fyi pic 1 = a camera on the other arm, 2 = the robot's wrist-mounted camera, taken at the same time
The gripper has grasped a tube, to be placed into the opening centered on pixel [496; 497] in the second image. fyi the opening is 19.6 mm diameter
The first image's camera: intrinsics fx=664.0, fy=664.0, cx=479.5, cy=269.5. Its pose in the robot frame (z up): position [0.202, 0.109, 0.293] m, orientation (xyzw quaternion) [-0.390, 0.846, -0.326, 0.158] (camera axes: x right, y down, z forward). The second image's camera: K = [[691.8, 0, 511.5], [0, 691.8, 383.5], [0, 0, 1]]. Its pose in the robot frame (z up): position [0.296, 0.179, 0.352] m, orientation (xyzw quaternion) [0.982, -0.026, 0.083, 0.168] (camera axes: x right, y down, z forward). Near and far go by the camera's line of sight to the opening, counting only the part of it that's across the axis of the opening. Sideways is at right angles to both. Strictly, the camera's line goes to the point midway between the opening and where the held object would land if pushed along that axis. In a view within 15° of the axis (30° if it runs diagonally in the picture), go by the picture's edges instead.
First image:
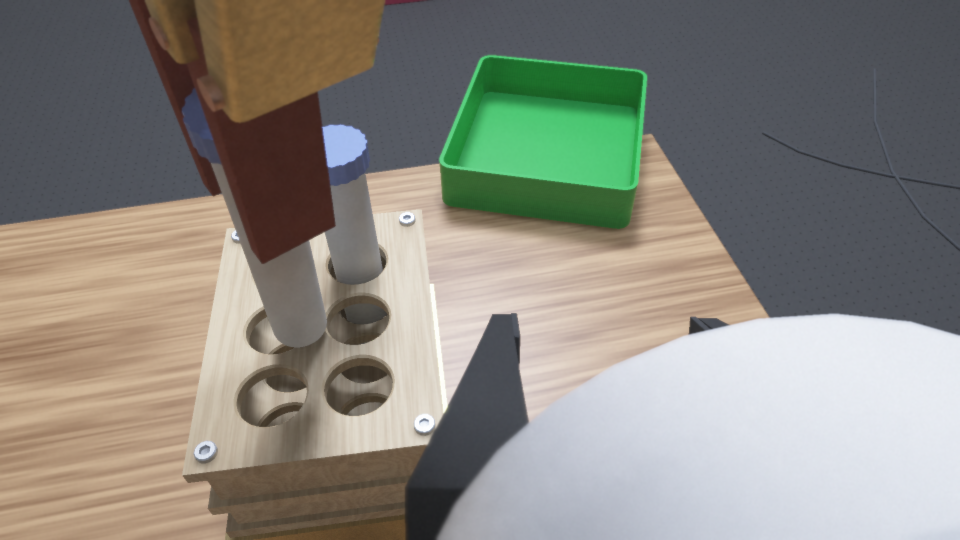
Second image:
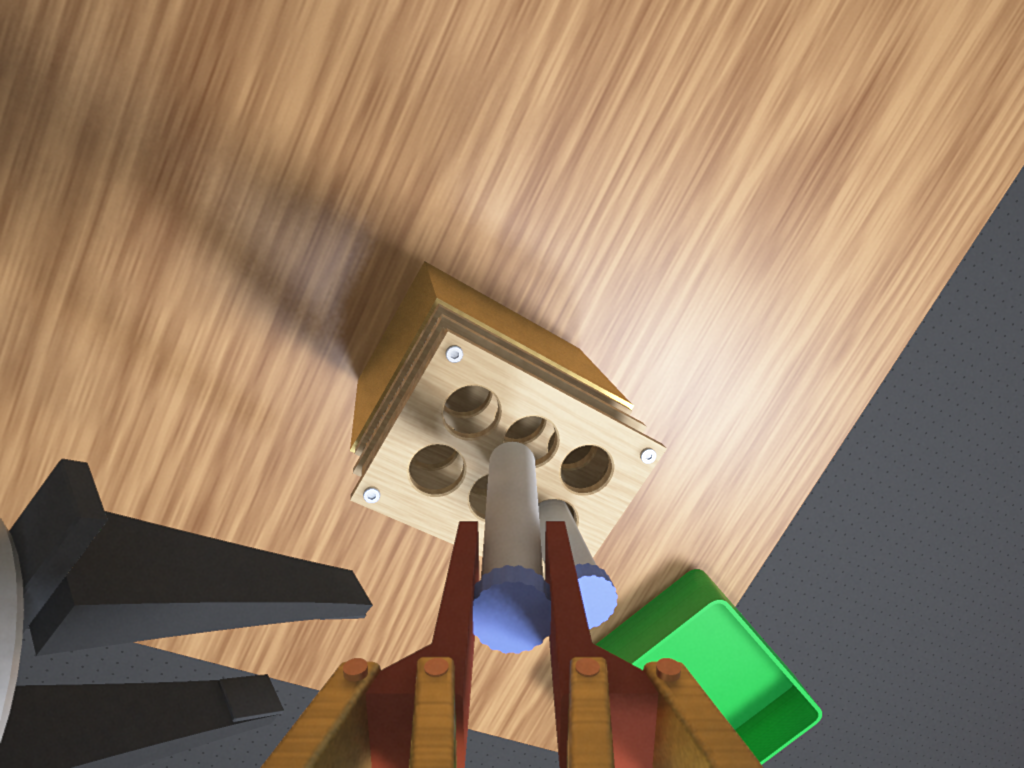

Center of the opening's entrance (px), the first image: [357, 318]
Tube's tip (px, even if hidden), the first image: [300, 325]
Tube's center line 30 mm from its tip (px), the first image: [283, 269]
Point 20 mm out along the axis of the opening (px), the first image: [347, 275]
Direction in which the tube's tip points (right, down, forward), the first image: [-0.08, 0.56, 0.83]
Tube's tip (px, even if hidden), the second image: [512, 461]
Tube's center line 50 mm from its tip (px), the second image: [512, 536]
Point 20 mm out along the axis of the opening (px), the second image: [505, 526]
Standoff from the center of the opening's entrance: 4.5 mm
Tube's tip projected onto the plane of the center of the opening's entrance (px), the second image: [509, 456]
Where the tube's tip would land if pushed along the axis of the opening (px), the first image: [303, 334]
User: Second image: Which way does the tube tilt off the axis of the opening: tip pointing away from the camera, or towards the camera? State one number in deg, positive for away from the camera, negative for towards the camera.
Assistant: 4
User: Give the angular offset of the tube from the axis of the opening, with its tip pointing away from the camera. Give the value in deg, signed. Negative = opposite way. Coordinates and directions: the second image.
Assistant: 4
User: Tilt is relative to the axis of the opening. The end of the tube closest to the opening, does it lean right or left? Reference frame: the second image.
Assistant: It leans right.
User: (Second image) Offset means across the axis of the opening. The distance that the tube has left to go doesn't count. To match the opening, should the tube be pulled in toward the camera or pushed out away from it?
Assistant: Pushed out
